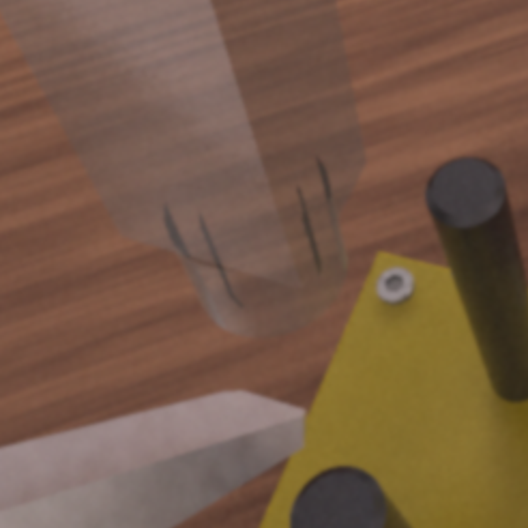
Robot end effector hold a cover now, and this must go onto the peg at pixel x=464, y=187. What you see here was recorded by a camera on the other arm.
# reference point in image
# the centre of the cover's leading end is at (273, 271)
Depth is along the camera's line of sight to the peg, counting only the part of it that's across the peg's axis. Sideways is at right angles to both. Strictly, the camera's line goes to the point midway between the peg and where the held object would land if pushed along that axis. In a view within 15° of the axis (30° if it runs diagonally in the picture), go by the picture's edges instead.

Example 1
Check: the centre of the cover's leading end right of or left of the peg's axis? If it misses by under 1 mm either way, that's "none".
Left
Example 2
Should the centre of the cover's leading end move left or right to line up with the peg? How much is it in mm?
Right, 21.0 mm
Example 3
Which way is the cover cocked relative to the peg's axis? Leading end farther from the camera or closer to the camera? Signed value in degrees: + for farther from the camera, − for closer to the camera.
-1
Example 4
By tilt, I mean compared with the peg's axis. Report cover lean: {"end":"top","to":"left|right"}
{"end":"top","to":"right"}
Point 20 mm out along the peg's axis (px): (433, 78)
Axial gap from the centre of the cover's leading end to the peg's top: 1.0 mm
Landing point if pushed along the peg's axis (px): (276, 276)
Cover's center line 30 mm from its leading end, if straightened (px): (163, 106)
